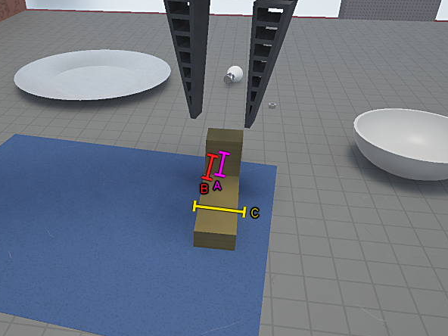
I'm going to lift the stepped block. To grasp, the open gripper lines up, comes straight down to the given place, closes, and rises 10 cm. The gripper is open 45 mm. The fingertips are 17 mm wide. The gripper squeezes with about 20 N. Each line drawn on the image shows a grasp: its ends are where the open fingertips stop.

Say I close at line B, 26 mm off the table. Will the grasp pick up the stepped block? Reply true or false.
false
